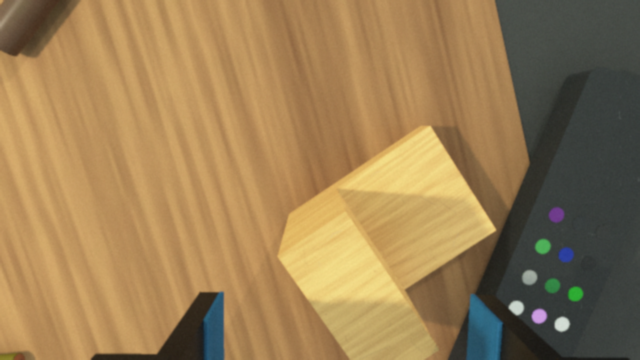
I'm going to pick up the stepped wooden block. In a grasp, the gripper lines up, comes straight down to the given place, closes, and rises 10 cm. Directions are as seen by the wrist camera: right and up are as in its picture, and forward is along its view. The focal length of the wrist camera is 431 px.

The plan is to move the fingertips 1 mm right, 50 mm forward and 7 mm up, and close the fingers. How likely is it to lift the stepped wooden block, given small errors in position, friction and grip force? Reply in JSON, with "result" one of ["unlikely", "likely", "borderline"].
{"result": "likely"}
